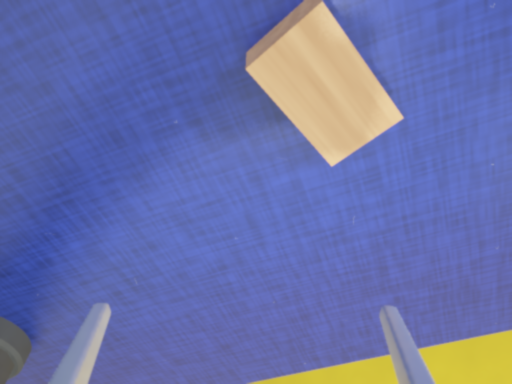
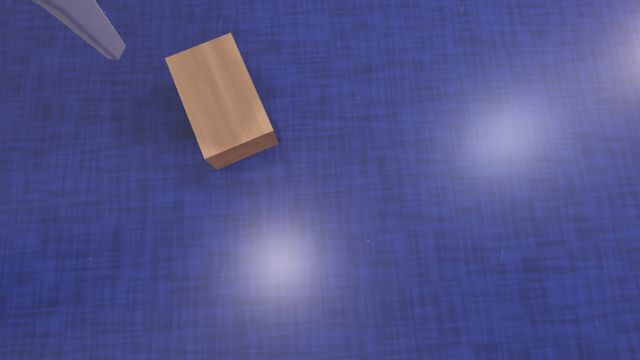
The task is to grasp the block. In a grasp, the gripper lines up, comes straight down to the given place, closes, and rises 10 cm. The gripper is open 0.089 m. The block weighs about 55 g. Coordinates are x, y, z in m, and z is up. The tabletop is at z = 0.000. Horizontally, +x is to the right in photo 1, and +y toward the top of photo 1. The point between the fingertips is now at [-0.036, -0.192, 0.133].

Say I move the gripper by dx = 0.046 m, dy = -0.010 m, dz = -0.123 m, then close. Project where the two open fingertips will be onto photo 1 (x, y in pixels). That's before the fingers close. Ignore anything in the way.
[251, 149] and [398, 151]

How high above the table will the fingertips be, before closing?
0.010 m

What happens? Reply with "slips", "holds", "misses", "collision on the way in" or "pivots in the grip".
slips

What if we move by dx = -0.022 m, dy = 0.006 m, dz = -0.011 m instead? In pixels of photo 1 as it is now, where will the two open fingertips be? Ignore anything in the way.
[50, 269] and [311, 272]

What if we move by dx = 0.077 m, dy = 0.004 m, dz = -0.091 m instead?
[312, 155] and [484, 158]

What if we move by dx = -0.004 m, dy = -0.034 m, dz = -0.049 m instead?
[147, 269] and [331, 271]
